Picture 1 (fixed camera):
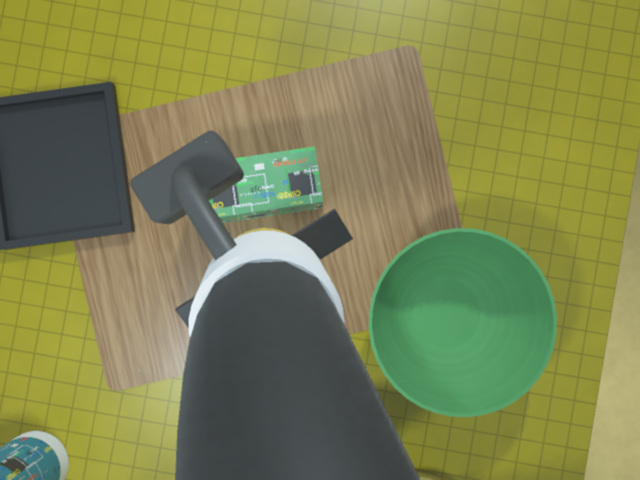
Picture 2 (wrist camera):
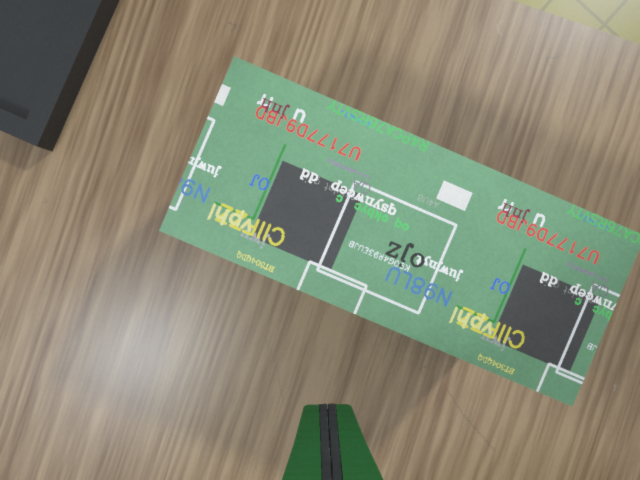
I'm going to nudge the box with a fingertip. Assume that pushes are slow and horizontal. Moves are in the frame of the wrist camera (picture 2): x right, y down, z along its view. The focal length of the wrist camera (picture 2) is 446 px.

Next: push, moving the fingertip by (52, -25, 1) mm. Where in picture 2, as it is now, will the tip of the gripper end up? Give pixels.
(516, 319)

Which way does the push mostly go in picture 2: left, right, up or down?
right

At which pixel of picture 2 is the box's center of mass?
(383, 234)

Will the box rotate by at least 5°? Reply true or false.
true

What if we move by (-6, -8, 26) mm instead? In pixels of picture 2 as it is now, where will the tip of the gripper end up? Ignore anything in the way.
(306, 357)

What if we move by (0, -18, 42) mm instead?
(325, 319)

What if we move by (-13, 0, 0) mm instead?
(278, 410)

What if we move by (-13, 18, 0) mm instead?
(281, 477)

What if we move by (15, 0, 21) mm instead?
(371, 385)

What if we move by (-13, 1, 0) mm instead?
(279, 415)
